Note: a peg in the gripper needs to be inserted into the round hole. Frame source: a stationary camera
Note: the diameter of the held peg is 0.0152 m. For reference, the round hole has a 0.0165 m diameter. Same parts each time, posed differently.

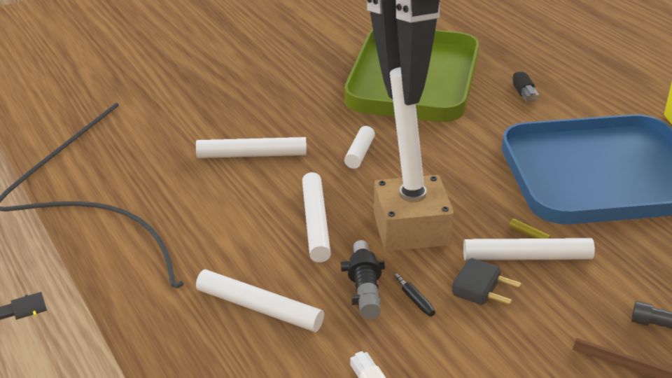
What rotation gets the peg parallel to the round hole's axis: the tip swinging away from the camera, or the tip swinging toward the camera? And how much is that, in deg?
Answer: 3.7° away
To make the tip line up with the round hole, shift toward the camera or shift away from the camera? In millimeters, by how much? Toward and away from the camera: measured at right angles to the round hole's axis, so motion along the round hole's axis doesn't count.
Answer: 1.6 mm toward
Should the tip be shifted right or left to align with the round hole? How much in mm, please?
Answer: 0.4 mm left
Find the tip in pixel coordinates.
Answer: [413, 184]
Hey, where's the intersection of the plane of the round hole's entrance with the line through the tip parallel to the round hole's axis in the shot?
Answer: [413, 188]
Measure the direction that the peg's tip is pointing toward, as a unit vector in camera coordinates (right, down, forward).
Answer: [0.14, 0.84, 0.52]

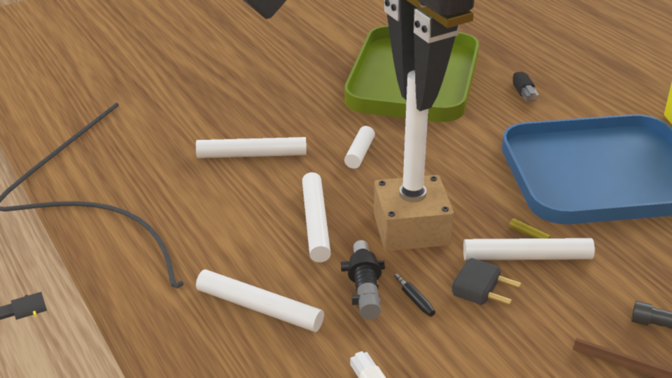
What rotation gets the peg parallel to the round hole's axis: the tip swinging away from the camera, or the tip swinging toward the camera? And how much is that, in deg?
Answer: 0.0°
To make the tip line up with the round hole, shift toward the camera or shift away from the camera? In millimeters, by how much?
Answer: 0.0 mm
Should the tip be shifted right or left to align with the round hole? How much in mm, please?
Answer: 0.0 mm
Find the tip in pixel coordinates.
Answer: [413, 184]
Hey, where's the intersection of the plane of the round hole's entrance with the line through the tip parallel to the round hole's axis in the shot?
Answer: [412, 189]
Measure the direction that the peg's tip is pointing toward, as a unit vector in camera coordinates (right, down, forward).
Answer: [0.01, 0.81, 0.59]

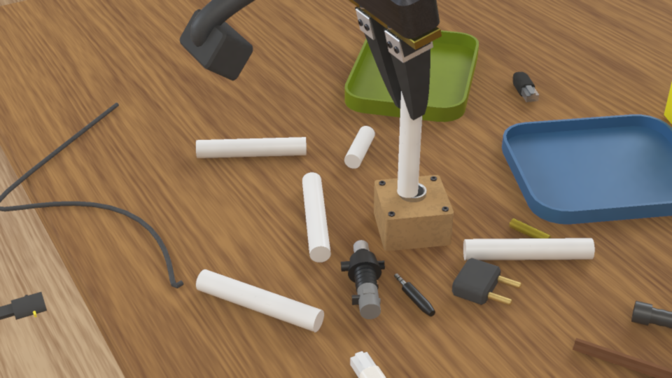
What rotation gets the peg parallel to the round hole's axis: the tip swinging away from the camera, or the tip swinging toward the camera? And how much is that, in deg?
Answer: 0.0°
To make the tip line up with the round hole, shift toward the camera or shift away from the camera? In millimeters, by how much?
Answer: 2.6 mm away
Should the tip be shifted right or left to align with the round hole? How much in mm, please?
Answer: 3.9 mm right
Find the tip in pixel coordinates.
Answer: [407, 191]
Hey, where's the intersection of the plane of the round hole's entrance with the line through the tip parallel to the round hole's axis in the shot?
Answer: [407, 191]
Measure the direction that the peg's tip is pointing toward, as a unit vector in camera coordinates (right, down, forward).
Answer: [0.01, 0.81, 0.59]

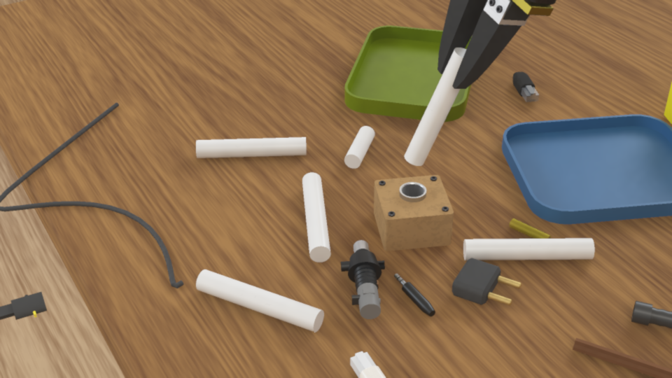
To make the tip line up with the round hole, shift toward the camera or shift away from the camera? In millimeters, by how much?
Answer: 4.9 mm toward
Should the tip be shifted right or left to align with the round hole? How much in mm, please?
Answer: 0.4 mm right
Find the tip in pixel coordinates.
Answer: [414, 159]
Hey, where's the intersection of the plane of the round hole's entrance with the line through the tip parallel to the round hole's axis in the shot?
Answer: [412, 186]
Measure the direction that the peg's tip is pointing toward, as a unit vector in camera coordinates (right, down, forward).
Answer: [-0.33, 0.76, 0.57]
